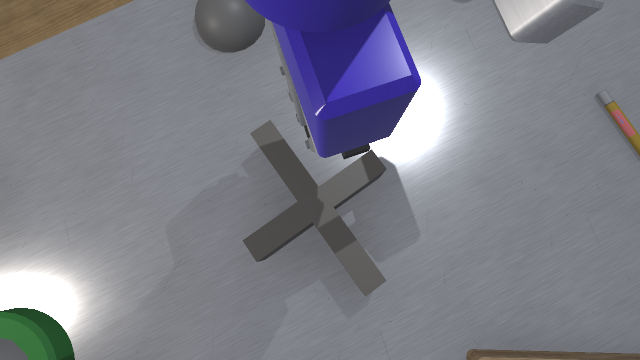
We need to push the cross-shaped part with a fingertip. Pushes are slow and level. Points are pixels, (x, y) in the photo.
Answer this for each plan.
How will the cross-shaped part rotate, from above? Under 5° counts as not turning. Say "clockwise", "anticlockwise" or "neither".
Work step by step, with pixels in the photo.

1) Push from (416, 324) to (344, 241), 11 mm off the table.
Center of mass: (316, 206)
The line of the push goes through the center of mass.
That leaves almost no lever to turn it.
Answer: neither
